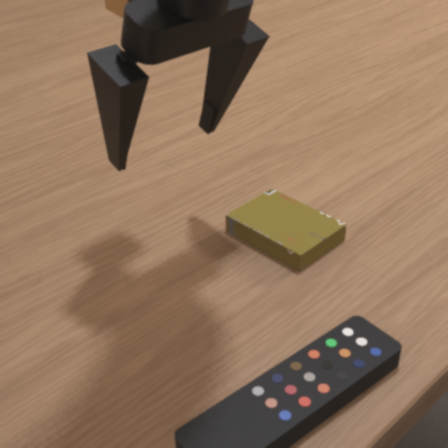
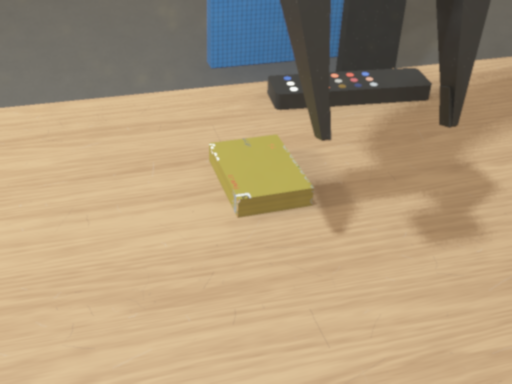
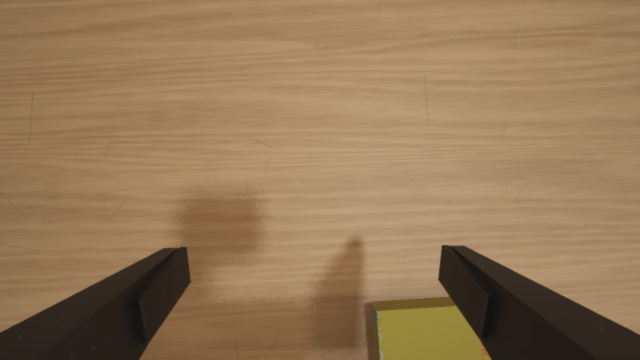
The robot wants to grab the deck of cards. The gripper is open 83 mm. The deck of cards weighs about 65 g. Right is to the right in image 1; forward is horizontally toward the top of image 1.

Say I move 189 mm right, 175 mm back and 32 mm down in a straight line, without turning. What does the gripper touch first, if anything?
Nothing
